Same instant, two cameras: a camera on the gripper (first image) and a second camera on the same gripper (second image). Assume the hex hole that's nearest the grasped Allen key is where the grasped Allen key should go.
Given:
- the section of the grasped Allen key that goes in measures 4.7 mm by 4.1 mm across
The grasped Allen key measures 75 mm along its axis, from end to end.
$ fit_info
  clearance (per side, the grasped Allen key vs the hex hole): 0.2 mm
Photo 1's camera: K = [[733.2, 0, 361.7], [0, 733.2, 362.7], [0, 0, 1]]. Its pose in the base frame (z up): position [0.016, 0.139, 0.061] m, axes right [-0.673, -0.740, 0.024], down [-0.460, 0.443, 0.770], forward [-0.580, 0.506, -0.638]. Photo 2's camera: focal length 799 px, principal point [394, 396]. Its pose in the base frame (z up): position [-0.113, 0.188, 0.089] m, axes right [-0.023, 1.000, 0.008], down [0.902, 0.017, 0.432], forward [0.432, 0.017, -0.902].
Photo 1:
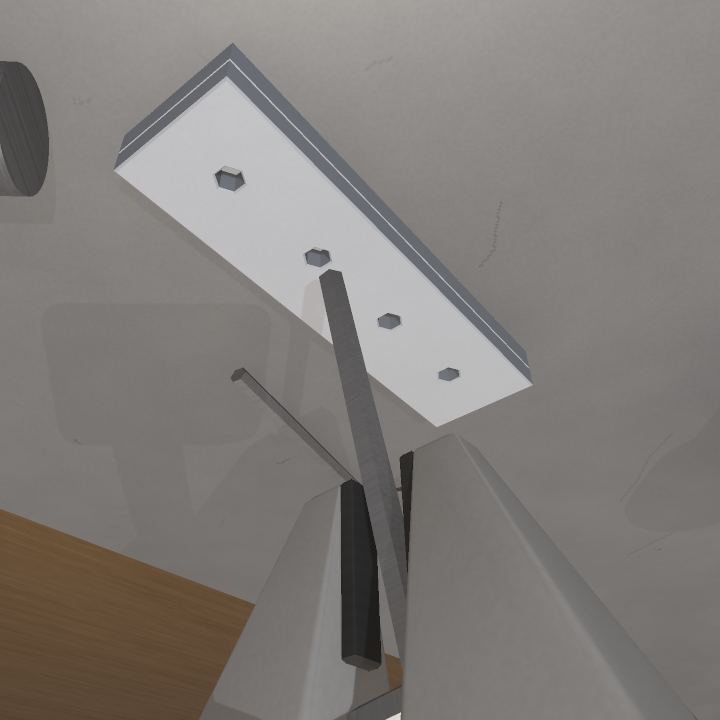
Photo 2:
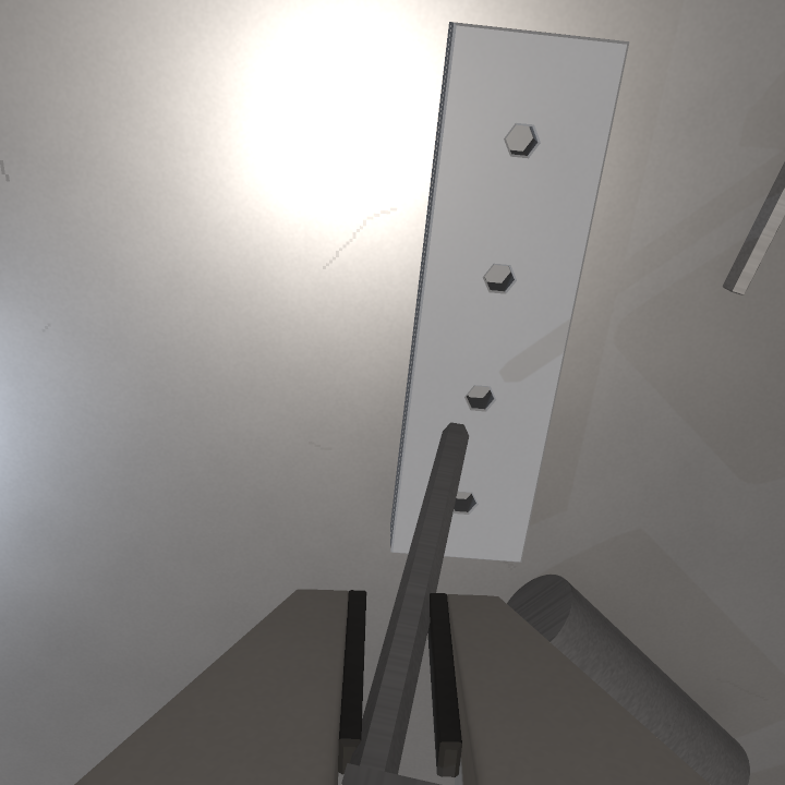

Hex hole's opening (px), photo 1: [317, 258]
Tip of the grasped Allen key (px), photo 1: [331, 278]
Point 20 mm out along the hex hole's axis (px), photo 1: [316, 337]
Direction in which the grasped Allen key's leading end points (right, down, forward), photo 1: [-0.17, -0.68, 0.72]
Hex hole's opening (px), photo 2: [480, 398]
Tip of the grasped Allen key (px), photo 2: [456, 432]
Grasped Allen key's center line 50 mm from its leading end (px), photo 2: [408, 626]
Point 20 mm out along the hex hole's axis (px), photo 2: [493, 452]
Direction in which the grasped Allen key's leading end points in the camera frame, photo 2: [0.18, -0.41, 0.89]
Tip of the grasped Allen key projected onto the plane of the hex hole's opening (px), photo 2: [451, 406]
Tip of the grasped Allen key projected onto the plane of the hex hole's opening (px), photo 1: [331, 239]
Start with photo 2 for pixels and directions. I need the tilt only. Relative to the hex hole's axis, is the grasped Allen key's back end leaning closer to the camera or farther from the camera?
Closer
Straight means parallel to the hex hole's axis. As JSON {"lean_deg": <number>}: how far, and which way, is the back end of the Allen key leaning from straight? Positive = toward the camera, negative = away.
{"lean_deg": 3}
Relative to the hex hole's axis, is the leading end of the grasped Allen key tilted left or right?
Right
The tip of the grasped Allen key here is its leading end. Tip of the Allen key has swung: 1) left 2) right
2
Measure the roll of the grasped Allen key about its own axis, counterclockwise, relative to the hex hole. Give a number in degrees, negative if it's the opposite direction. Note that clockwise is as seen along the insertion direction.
0
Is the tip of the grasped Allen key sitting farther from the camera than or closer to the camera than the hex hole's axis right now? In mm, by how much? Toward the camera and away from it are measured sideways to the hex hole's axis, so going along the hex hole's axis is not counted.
Farther, 0.4 mm
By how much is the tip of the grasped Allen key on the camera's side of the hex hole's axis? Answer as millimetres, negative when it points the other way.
-0.4
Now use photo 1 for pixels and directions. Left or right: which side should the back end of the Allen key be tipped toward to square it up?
Left
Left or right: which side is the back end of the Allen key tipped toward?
Right
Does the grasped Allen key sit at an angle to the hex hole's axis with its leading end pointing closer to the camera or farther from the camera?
Farther
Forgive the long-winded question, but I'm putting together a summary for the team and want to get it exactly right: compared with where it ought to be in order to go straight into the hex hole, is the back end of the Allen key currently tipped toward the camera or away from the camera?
Toward
